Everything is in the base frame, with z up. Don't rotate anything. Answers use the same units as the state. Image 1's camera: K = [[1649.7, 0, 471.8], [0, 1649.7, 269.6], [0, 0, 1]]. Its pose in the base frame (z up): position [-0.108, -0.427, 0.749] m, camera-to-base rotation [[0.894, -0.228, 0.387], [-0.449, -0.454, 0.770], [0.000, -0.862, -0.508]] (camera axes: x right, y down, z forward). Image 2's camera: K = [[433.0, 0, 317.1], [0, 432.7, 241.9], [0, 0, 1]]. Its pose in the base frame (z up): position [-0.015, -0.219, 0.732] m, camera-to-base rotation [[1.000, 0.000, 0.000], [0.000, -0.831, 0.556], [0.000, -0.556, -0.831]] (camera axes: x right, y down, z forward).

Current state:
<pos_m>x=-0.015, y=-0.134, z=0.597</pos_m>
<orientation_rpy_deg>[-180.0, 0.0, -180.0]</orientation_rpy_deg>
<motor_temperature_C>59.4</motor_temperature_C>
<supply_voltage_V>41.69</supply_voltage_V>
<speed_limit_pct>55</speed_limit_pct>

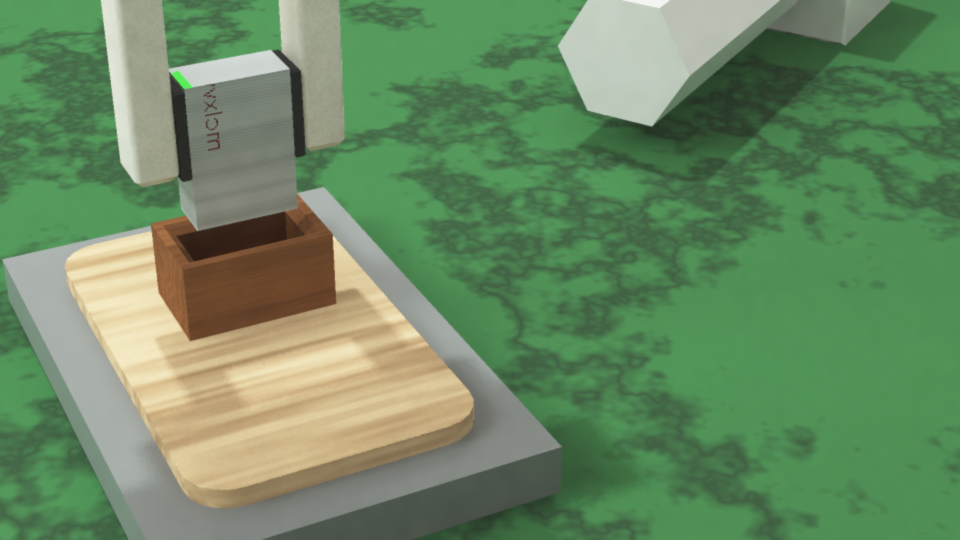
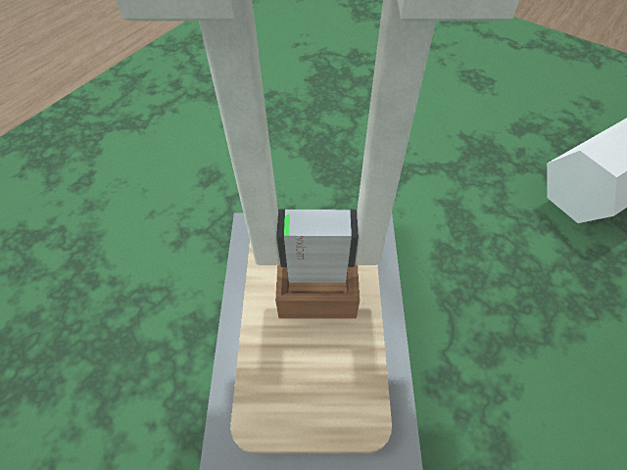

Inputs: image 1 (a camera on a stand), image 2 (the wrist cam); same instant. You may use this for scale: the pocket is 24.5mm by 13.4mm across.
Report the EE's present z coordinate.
0.597
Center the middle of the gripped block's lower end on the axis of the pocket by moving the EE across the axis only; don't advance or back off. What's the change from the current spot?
x=0.000, y=0.000, z=0.000
